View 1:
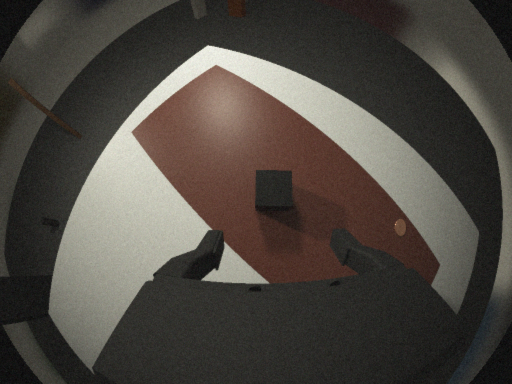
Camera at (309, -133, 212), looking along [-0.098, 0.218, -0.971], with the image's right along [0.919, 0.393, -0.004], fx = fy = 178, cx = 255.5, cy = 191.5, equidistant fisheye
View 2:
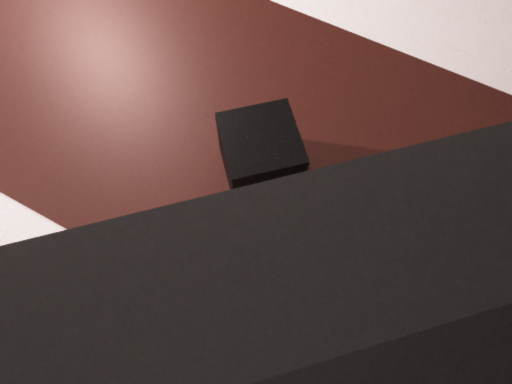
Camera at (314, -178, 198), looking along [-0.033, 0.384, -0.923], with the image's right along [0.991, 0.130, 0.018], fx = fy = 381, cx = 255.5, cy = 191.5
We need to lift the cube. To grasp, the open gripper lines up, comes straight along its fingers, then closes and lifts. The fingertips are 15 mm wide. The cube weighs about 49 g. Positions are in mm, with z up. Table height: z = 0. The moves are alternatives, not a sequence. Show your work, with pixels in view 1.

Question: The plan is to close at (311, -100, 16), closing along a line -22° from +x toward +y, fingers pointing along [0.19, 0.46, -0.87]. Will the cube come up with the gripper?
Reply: Open fingertips: (245, 183) and (295, 232)
Their height above the table: 16 mm
Way in: clear.
The fingers overlap it by 25 mm from their tips.
They meet a corner or a slope.
That's too steep for friction to hold.
Answer: No.

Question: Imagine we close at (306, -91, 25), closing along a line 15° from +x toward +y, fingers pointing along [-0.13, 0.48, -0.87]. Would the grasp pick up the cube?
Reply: Open fingertips: (232, 192) and (305, 203)
Their height above the table: 25 mm
Way in: clear.
The fingers overlap it by 17 mm from their tips.
Width at the pads: 38 mm
Once gripped, the pads press on it head-on.
Weight: about 49 g
Center of mass: (272, 192)
The pads can hold that.
Answer: Yes

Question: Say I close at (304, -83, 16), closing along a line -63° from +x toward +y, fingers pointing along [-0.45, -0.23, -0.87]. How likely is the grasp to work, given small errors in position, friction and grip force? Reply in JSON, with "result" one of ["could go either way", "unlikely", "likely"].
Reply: Open fingertips: (266, 159) and (272, 227)
Their height above the table: 16 mm
Way in: clear.
The fingers overlap it by 30 mm from their tips.
Width at the pads: 39 mm
Once gripped, the pads press on it head-on.
Weight: about 49 g
Center of mass: (272, 192)
The pads can hold that.
Answer: {"result": "likely"}

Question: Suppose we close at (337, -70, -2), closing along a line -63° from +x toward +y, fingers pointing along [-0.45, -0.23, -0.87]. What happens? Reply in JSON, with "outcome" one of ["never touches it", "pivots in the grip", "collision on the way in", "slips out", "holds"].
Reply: Open fingertips: (292, 166) and (299, 228)
Their height above the table: -2 mm
Way in: a finger hits the table at (299, 163).
Answer: {"outcome": "collision on the way in"}

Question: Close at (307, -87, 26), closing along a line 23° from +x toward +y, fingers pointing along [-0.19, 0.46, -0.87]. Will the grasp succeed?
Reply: Open fingertips: (234, 194) and (307, 194)
Their height above the table: 26 mm
Way in: clear.
The fingers overlap it by 17 mm from their tips.
Width at the pads: 37 mm
Once gripped, the pads press on it head-on.
Weight: about 49 g
Center of mass: (272, 192)
The pads can hold that.
Answer: Yes.
